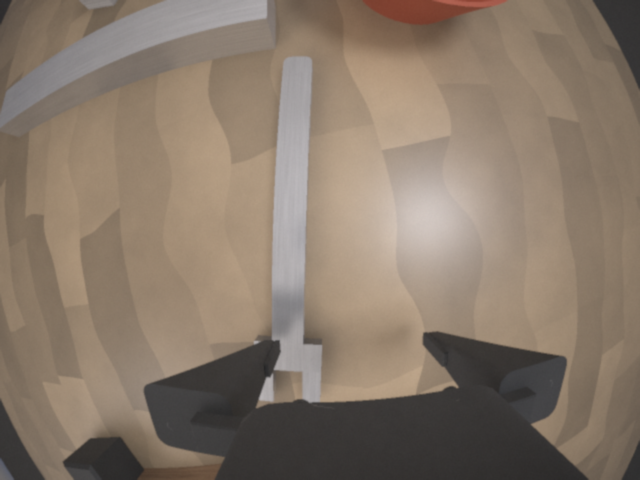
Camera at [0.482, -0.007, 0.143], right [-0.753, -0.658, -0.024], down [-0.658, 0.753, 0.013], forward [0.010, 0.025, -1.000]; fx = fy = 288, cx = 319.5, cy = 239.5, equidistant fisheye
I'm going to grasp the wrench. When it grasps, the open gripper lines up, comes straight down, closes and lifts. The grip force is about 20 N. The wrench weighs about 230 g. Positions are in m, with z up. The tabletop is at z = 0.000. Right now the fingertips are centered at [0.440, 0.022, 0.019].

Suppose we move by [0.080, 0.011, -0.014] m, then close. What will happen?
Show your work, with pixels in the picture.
Open fingertips: [163, 248] and [280, 243]
Their height above the table: 0.005 m
Way in: a finger hits the wrench at [280, 238].
Answer: A finger hits the wrench on the way in.

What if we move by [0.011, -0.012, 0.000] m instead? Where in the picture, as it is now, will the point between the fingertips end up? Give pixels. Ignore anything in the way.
[353, 310]
